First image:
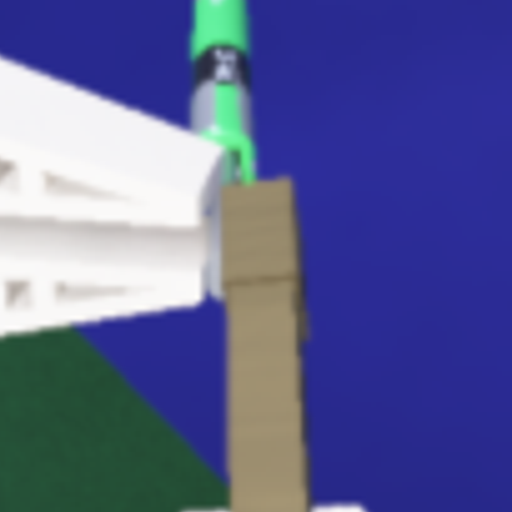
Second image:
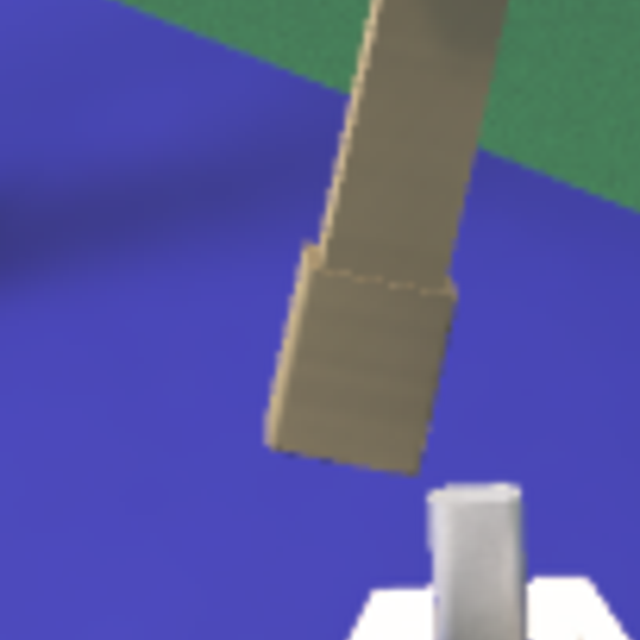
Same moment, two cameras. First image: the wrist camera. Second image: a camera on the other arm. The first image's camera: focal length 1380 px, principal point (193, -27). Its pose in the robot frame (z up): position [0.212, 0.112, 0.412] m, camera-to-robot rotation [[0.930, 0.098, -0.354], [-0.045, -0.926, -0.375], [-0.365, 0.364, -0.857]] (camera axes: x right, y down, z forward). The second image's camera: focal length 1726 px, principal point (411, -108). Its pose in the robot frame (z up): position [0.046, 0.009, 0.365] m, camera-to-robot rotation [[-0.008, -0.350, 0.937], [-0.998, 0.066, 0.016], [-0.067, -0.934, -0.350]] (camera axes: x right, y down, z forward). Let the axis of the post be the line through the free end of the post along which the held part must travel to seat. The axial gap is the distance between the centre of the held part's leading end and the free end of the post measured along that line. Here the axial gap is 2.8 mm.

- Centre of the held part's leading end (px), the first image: (262, 214)
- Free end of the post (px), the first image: (223, 275)
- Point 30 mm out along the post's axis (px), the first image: (224, 435)
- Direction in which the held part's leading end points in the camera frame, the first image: [0.01, -0.62, 0.79]
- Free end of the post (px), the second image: (474, 494)
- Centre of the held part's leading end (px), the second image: (341, 445)
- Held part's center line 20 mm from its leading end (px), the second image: (393, 208)
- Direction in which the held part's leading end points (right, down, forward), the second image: [-0.21, 0.98, 0.01]
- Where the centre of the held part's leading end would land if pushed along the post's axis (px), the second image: (343, 479)
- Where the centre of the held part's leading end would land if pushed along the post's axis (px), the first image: (261, 202)

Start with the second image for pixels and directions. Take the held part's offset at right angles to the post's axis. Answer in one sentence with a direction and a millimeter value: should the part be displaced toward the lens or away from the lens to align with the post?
It should be displaced 6 mm toward the lens.

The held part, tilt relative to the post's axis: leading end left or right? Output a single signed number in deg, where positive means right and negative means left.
-16.1

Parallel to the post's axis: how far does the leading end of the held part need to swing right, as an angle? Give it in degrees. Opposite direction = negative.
16.1

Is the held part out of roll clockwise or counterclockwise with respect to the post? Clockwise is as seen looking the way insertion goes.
Counterclockwise

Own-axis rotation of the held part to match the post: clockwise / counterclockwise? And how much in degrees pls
Clockwise, 6.0 degrees

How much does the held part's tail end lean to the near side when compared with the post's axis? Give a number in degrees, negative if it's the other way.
1.2

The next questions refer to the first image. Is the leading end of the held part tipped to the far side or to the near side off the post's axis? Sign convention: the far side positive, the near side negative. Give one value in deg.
-16.2

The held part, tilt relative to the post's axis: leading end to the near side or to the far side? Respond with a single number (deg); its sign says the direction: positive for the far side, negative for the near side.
-16.2
